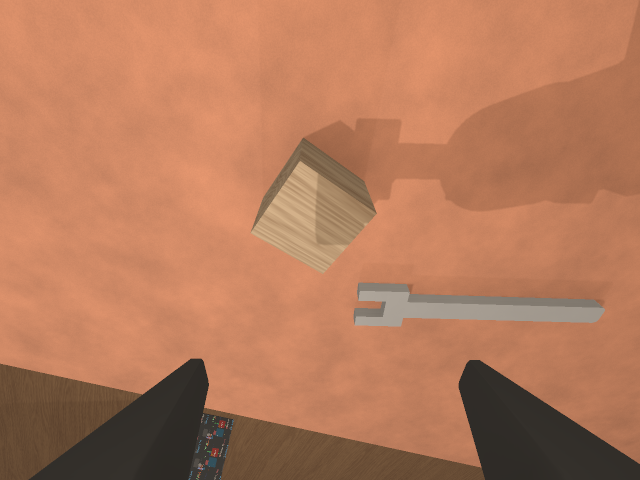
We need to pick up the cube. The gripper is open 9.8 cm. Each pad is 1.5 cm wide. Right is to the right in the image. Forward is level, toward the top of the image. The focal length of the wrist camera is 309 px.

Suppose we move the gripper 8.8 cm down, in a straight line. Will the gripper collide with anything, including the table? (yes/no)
no
